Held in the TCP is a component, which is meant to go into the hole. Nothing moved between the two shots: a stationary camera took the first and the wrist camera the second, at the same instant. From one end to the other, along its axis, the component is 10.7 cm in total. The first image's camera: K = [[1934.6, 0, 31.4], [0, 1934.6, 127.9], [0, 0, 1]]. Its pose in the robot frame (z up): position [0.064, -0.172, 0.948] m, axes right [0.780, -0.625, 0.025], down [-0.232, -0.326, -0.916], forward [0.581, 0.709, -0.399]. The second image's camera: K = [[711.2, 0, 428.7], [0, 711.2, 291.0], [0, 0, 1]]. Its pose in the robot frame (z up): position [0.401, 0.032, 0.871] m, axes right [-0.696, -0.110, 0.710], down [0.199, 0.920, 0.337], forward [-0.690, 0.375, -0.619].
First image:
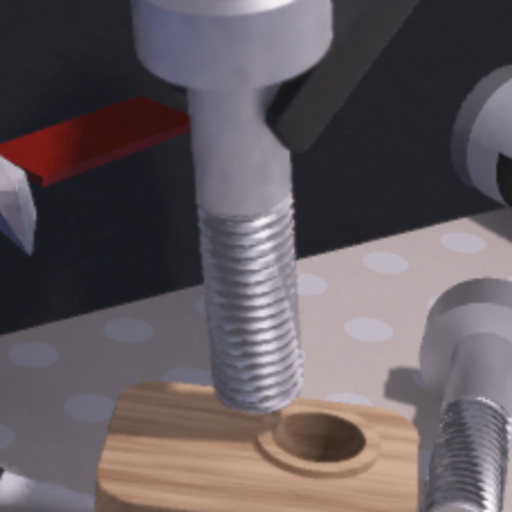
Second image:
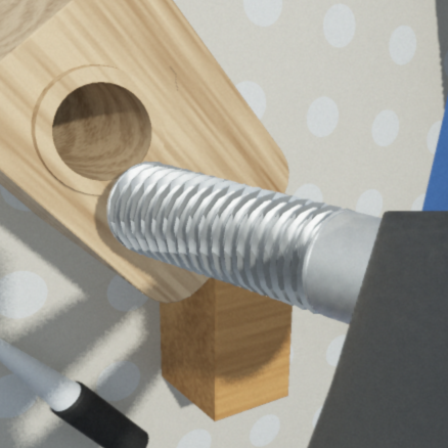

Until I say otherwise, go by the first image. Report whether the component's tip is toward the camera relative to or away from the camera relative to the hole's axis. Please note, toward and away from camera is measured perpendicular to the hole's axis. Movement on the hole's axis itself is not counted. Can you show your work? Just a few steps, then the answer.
The first image: tip at (257, 386), hole at (318, 436)
The second image: tip at (145, 206), hole at (104, 132)
Let g be the gap along the axis, d the offset away from the first image's camera, and s the offset to the right in the first image
s ≈ -14.0 mm
In the first image it looks 9.2 mm out along the axis: 0.85 g + 0.53 d + 0.01 s = 9.2
In the second image it looks 10.7 mm across the axis (down is positive): 0.94 d - 0.35 s = 10.7
Solving: g = 7.1 mm, d = 6.2 mm
Answer: away
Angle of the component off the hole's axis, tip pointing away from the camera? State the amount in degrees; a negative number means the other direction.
11
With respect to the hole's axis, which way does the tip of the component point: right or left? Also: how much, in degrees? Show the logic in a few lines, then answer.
Tip at (257, 386)
50 mm back along its center line: (244, 201)
If it were straight, that would be at (274, 179)
The difference has a component of 27.3 px left
At about 4.87 px/mm, that's 27.3 / 4.87 = 5.6 mm
Its rear end leans asin(5.6 / 50) = 6° that way, so its tip points right
Answer: right, 6°
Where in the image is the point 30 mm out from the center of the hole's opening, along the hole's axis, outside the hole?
(330, 315)
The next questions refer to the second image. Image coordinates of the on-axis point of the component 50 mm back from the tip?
(328, 260)
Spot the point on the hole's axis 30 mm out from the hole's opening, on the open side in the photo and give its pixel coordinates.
(175, 165)
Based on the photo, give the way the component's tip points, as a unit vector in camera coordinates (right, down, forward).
[-0.85, -0.25, 0.47]
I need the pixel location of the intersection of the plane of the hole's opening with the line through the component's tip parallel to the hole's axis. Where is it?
(130, 198)
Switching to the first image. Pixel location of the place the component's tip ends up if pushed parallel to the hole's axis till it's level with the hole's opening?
(255, 414)
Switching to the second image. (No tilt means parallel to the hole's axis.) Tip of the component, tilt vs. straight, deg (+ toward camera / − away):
9°
